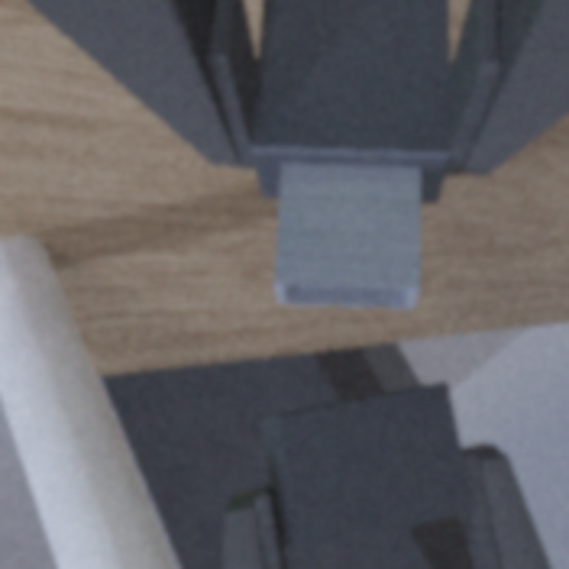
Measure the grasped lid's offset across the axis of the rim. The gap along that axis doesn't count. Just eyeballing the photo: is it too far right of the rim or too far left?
It's too far right.

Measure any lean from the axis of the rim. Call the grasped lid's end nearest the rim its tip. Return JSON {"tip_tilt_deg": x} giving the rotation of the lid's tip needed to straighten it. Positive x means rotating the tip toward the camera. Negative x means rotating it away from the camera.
{"tip_tilt_deg": -9}

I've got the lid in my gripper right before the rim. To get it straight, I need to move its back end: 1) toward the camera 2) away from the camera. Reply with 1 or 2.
1

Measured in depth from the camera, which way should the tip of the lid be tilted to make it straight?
Away from the camera

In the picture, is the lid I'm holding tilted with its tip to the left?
Yes

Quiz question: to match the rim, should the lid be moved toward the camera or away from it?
Toward it
